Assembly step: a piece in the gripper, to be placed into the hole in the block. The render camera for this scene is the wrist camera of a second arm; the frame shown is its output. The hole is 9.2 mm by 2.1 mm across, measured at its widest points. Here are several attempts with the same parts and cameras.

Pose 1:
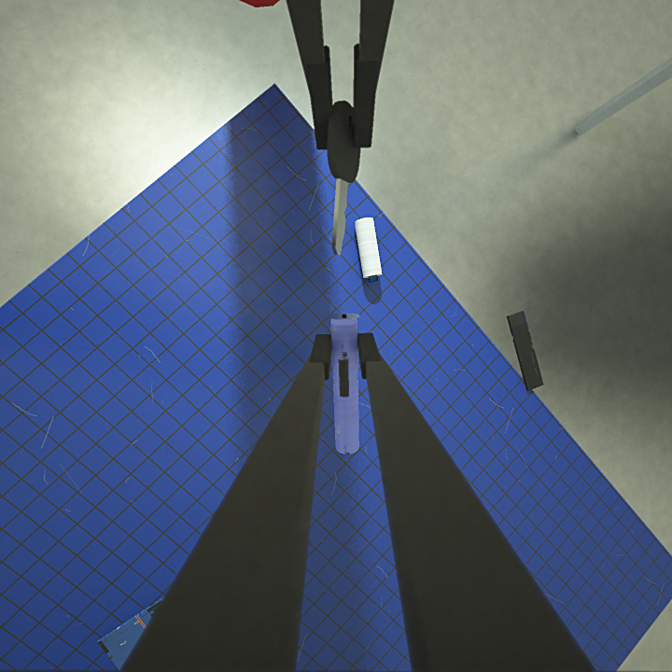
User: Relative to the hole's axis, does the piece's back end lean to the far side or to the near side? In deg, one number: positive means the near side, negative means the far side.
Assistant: 2

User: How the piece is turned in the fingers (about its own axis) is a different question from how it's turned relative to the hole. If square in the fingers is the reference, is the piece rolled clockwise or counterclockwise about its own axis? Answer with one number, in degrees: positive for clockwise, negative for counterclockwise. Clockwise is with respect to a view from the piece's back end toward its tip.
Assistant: 23

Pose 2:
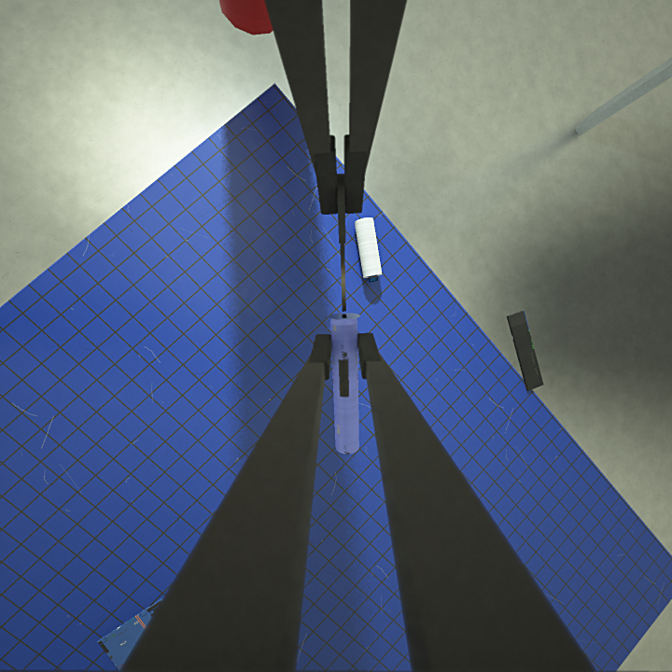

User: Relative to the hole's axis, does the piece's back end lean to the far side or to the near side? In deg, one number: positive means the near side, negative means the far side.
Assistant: 0

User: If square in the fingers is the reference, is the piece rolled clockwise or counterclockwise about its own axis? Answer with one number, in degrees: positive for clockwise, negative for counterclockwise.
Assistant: 0

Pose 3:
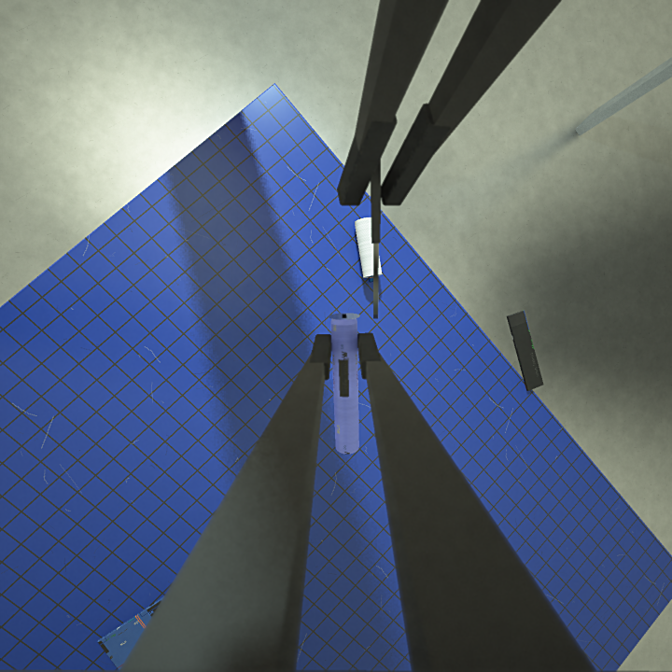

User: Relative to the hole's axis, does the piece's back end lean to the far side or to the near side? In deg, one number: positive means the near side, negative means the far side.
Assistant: 8

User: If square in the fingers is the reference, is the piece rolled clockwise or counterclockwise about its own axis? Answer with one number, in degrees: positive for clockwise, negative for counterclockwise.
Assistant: 24

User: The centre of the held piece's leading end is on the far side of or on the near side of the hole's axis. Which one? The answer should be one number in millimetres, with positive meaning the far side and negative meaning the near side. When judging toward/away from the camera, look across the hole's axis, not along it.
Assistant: -16.3
